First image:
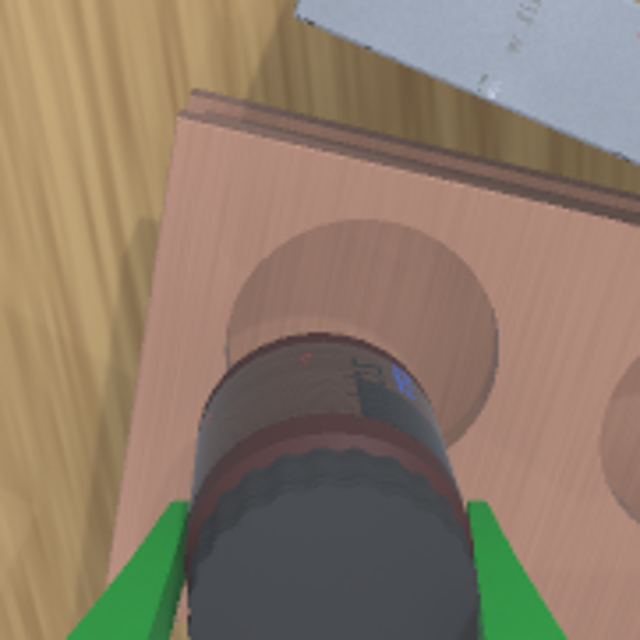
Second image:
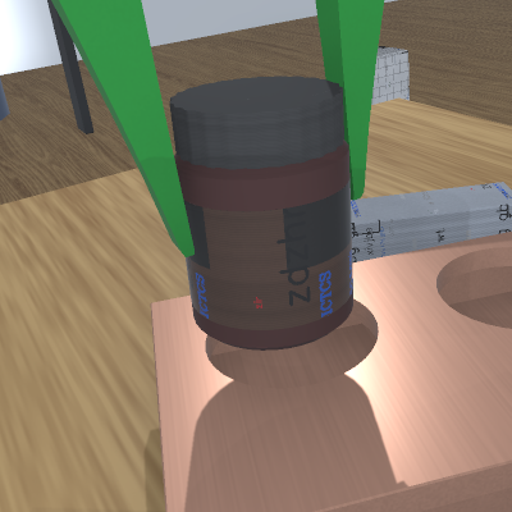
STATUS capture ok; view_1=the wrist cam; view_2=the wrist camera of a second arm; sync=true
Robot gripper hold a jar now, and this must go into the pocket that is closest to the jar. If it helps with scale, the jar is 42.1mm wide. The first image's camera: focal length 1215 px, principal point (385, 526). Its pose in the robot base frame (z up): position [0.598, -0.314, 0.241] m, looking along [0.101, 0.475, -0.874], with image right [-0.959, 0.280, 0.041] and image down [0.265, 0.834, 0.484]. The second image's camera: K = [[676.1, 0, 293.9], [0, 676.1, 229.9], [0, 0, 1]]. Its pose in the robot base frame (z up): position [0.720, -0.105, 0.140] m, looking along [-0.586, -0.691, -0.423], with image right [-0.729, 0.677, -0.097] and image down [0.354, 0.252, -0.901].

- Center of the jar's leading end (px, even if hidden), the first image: (318, 442)
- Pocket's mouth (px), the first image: (362, 355)
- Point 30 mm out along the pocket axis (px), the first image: (367, 422)
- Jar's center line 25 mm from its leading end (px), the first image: (324, 507)
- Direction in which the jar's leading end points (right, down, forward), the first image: [-0.09, -0.47, 0.88]
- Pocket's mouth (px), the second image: (291, 332)
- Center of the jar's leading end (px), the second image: (274, 310)
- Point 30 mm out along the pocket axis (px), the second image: (280, 240)
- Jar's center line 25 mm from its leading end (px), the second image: (266, 223)
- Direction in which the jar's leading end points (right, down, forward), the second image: [0.06, 0.92, 0.39]
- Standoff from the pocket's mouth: 16 mm
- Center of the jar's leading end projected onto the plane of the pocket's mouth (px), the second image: (280, 359)
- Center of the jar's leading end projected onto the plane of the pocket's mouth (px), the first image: (318, 406)
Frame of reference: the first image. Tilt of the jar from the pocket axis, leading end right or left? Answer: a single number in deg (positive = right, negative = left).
-3
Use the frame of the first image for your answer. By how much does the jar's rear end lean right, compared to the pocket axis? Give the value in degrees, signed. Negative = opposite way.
3
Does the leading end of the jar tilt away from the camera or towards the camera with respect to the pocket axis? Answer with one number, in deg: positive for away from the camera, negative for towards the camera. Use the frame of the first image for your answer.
1
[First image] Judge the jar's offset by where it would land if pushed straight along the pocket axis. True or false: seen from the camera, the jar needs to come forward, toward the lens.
True
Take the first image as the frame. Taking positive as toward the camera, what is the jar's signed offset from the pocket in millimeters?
-10 mm
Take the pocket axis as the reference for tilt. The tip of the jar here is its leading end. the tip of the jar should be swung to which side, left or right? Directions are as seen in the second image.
right
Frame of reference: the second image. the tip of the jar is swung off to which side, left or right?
left
